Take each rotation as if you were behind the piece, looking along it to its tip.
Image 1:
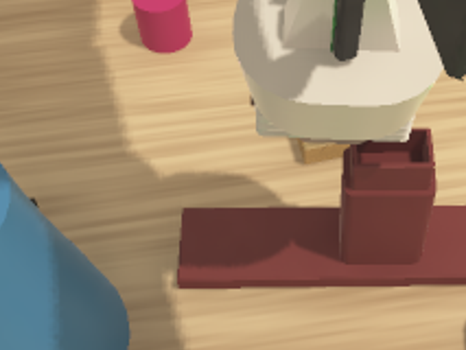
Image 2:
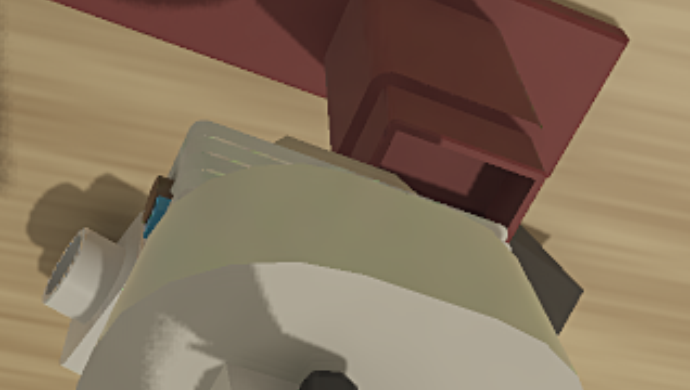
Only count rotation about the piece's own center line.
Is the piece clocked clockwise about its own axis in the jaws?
Yes
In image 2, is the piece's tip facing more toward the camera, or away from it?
Away
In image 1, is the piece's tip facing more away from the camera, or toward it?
Away
